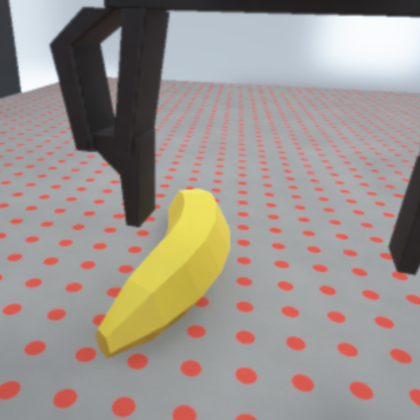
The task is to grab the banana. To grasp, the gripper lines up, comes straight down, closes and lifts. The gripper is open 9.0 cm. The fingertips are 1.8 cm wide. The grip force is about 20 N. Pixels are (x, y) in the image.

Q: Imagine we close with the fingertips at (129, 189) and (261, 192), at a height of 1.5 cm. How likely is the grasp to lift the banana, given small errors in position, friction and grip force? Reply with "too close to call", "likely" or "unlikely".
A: unlikely
